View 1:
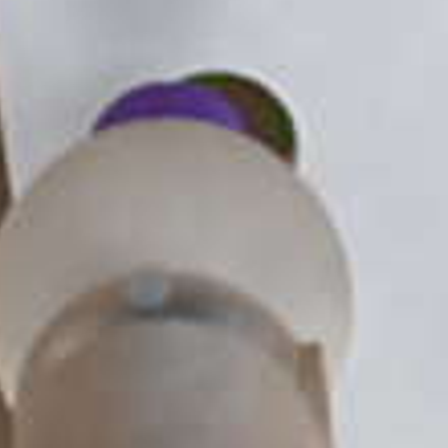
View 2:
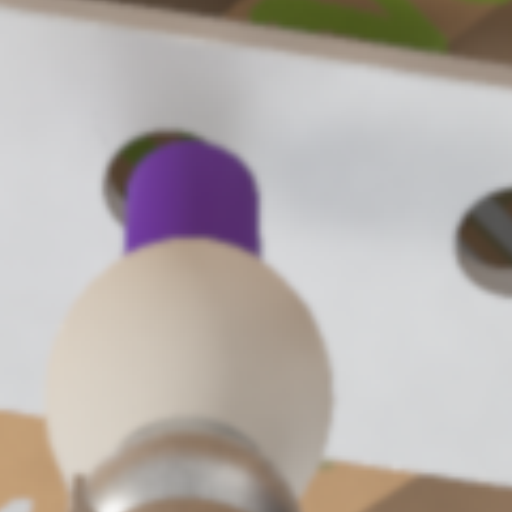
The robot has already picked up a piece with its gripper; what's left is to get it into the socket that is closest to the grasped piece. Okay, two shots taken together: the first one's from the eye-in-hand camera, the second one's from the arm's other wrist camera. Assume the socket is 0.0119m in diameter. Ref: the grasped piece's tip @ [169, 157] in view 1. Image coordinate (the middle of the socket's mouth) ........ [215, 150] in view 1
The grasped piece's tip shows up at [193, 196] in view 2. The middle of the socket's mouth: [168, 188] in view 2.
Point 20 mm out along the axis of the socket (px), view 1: [221, 246]
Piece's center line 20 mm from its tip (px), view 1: [168, 259]
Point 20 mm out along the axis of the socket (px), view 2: [162, 317]
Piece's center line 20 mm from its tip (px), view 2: [190, 331]
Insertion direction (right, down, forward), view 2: [0.01, -0.35, 0.94]
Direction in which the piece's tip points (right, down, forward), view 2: [0.01, -0.35, 0.94]
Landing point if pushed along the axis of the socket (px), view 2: [194, 160]
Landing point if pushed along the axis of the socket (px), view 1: [169, 131]

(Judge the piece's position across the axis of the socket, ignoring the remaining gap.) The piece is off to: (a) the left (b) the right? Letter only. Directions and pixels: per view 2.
b

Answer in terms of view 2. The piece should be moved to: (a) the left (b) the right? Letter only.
a

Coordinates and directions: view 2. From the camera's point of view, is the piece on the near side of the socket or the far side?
The near side.

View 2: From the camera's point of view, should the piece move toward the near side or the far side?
Toward the far side.

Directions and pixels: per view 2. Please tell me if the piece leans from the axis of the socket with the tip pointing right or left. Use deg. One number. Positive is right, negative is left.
0.0

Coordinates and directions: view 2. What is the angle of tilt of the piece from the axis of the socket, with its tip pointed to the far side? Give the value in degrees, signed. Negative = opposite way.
0.0
